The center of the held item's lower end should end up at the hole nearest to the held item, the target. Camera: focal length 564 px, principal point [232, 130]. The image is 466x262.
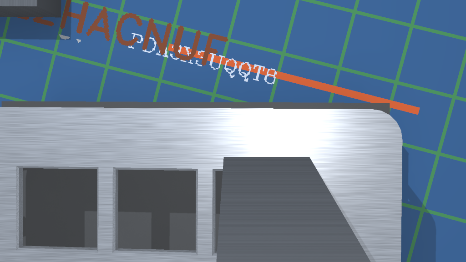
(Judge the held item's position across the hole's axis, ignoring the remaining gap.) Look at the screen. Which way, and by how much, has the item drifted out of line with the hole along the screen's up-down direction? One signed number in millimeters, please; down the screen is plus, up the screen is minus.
-7.6 mm

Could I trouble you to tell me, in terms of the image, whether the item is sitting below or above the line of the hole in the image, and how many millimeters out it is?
Above, 7.6 mm

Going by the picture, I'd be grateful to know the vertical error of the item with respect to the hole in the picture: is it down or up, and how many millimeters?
Up, 7.6 mm

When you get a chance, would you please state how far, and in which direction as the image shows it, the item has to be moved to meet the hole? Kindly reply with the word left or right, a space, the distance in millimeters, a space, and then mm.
left 4.7 mm

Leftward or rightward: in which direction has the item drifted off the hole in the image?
Rightward

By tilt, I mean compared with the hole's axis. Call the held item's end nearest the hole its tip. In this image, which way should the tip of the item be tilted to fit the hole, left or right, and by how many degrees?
Right, 5 degrees

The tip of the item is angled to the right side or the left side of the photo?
It is angled to the left side.

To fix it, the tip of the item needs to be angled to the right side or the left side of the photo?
It needs to be angled to the right side.

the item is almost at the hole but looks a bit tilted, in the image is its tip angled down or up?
its tip is angled up.

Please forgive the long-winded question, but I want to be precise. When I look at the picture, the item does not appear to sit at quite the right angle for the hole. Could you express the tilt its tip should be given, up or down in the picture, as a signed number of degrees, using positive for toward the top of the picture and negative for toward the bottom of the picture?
-10°
